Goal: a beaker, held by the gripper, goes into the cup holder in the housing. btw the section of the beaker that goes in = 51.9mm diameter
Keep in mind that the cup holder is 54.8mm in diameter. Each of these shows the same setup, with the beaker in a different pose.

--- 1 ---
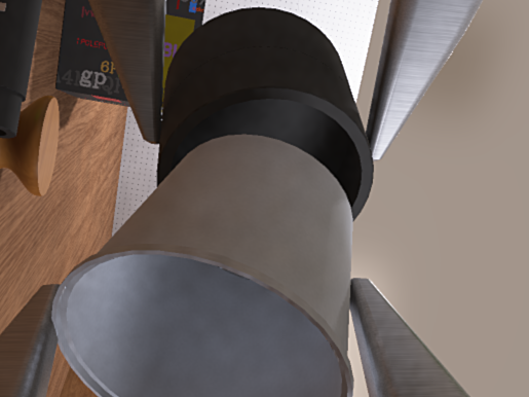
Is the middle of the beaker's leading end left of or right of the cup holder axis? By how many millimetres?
2.7 mm left

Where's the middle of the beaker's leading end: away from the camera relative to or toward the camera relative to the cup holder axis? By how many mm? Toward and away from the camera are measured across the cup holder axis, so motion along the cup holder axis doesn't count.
2.7 mm away

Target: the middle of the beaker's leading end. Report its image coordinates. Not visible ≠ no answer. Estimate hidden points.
(258, 216)

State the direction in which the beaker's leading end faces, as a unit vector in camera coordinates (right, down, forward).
[0.27, -0.66, 0.70]

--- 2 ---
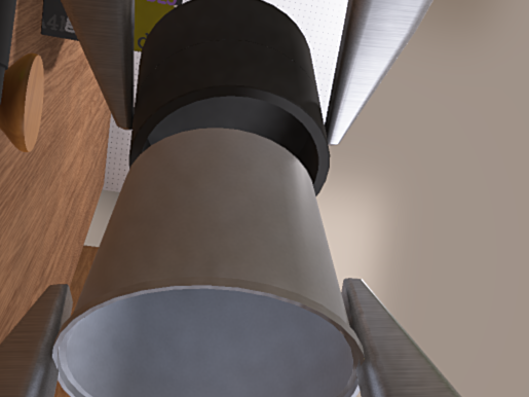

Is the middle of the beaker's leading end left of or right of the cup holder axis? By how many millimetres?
3.4 mm left

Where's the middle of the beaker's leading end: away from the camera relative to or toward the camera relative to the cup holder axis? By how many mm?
9.8 mm toward

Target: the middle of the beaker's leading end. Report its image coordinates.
(219, 202)

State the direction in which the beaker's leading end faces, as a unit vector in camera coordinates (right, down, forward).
[0.01, -0.77, 0.64]

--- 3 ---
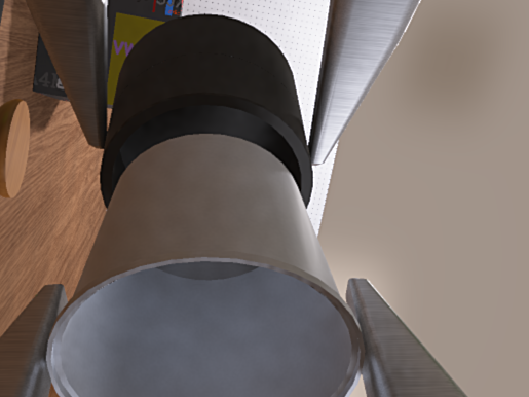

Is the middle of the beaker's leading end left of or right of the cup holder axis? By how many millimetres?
0.0 mm

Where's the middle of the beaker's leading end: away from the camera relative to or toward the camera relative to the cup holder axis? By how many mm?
0.0 mm

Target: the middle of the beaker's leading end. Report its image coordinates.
(207, 213)

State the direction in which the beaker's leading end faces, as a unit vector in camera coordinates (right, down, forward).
[-0.04, -0.68, 0.73]

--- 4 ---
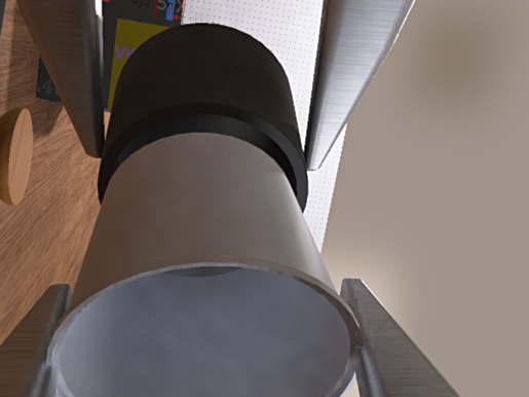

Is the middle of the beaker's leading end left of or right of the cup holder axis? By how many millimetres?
1.2 mm left

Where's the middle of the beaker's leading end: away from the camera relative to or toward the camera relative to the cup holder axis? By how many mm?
3.7 mm toward

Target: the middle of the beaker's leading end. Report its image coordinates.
(199, 212)

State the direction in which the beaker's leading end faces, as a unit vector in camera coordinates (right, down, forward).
[-0.09, -0.70, 0.71]

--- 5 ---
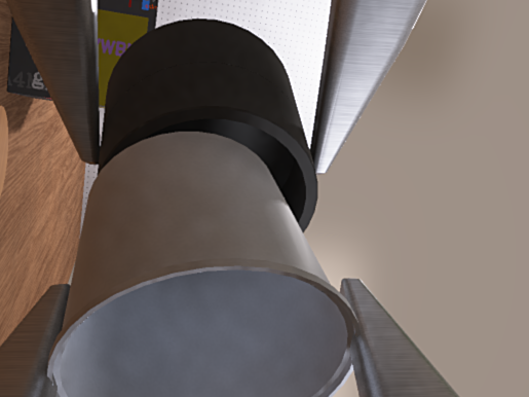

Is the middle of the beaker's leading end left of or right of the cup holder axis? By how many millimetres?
6.9 mm left

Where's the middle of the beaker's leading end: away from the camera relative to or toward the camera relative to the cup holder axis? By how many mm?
0.1 mm toward

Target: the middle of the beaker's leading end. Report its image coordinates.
(183, 210)

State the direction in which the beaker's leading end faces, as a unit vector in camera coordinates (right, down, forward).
[-0.17, -0.71, 0.68]

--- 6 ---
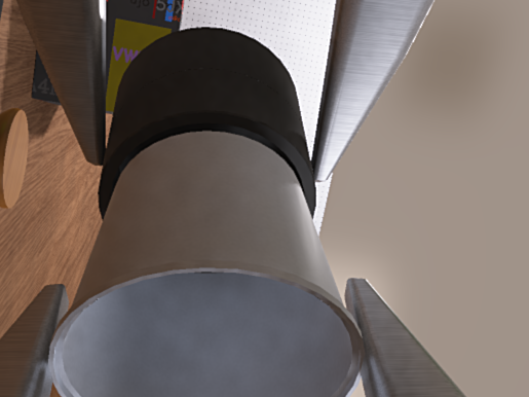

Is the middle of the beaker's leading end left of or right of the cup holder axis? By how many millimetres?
0.1 mm right

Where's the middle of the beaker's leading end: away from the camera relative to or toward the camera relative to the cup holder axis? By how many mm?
2.7 mm toward

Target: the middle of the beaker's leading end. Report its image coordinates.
(208, 209)

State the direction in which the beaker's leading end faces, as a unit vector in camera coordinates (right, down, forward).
[-0.04, -0.72, 0.70]

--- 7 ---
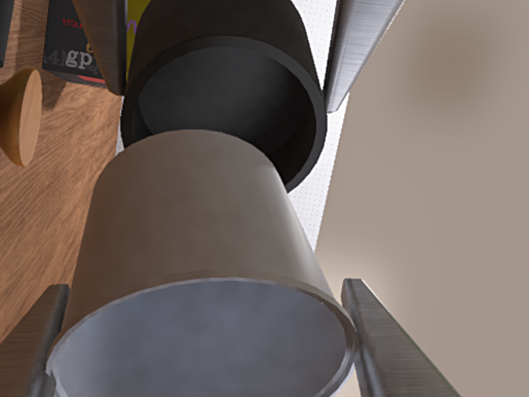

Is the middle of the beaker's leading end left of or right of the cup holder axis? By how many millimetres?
10.2 mm left

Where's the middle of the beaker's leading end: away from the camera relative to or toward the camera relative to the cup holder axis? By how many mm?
6.0 mm away

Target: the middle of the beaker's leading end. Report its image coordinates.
(189, 206)

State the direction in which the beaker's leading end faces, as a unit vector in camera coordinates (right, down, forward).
[-0.13, -0.75, 0.65]

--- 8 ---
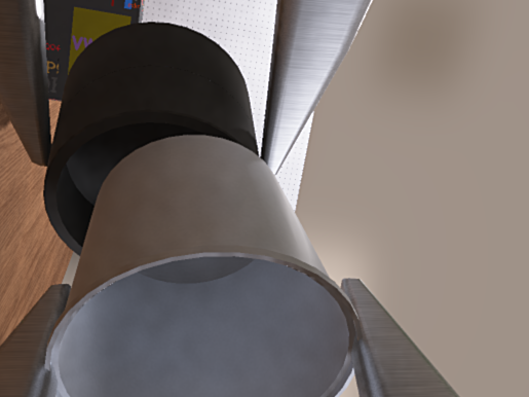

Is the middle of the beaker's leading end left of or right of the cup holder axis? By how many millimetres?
9.6 mm right

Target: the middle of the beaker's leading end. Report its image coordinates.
(191, 216)

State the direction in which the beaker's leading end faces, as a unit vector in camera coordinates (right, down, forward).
[-0.13, -0.66, 0.74]
